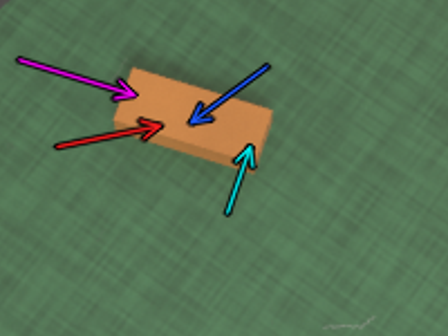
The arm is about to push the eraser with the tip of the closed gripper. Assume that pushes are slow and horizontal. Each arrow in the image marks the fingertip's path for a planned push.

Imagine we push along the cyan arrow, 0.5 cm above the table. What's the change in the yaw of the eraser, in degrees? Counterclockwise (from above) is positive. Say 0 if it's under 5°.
30

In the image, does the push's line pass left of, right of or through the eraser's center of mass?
Right of it

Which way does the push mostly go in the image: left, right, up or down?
up
